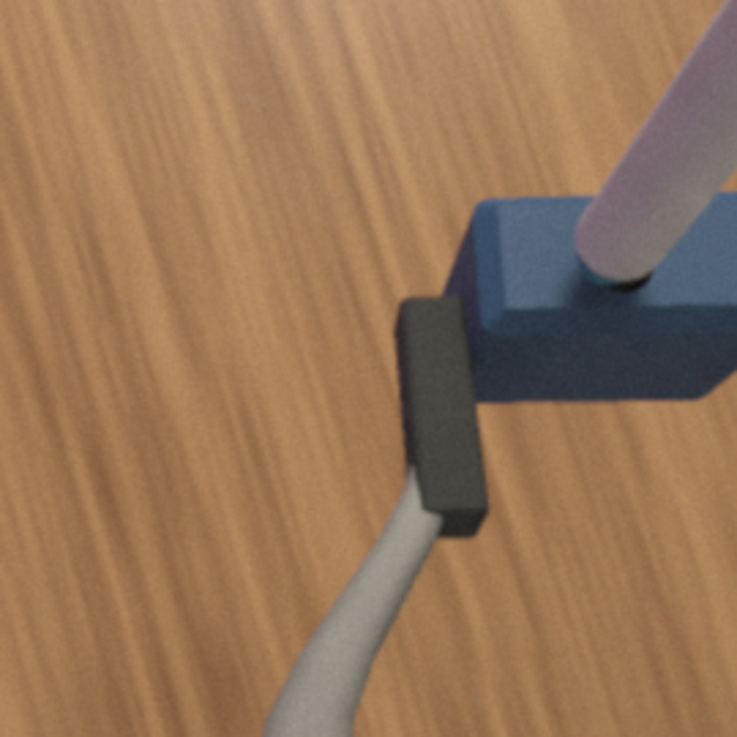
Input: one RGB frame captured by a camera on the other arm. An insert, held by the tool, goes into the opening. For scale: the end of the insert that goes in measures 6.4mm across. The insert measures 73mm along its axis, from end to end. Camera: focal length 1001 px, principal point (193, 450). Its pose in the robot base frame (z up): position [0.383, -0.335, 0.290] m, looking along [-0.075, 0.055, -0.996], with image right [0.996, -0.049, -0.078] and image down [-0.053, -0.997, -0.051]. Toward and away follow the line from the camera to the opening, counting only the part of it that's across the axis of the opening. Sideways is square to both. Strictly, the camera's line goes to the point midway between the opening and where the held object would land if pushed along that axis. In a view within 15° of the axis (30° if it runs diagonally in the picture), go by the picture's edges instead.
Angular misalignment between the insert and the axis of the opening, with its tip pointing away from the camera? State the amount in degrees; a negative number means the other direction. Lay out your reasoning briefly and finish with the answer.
If it were straight, the insert would be seen about 32° from end-on
It's seen about 30° from end-on
Its rear end leans 32 - 30 = 2° nearer to the camera, so its tip points further from the camera
Answer: 2

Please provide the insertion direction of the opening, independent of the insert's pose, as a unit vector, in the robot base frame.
[-0.02, -0.23, -0.97]

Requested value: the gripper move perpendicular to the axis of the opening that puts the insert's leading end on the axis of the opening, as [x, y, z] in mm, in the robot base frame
[2.1, -0.7, 0.1]

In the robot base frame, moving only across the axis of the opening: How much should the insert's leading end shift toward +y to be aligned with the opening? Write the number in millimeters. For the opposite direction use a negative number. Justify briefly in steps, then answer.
Move to the right ≈ 2.0 mm, along [0.77, -0.62, 0.13]
Move further from the camera ≈ 0.8 mm, along [0.63, 0.75, -0.19]
y: 2.0 × -0.62 + 0.8 × 0.75 = -0.6 mm
Answer: -0.6

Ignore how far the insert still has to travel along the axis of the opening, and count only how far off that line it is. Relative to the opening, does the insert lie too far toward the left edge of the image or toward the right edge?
It lies too far toward the left edge.
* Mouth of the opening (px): (622, 265)
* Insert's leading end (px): (604, 260)
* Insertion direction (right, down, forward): [0.07, 0.28, 0.96]

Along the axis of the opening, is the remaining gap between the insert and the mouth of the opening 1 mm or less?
Yes
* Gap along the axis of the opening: 0.3 mm
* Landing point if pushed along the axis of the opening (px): (603, 261)
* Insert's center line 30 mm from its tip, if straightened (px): (714, 102)
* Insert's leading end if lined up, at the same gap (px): (623, 264)
